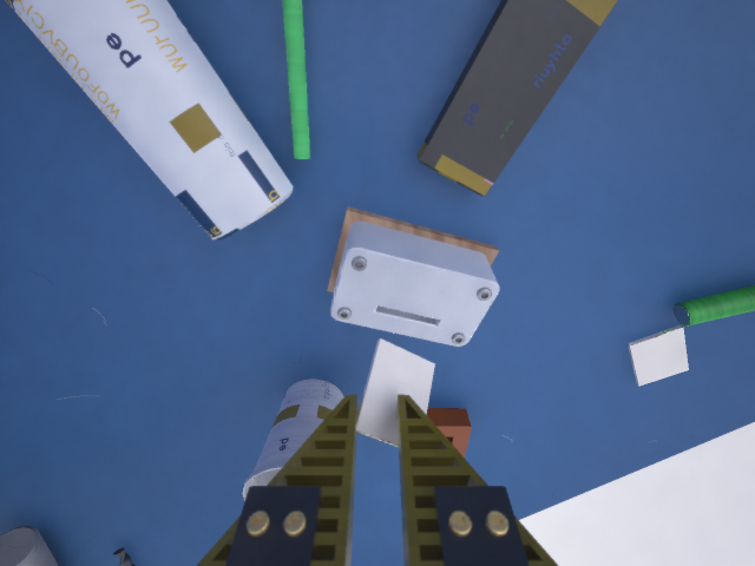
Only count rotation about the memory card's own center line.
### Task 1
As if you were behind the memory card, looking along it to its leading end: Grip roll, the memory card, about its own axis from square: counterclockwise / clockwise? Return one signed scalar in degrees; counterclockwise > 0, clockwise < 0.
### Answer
-28
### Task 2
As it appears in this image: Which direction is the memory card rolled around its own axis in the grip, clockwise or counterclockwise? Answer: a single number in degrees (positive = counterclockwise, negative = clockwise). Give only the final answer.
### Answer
-28
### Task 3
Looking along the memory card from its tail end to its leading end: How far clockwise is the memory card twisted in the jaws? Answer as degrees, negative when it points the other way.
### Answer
28
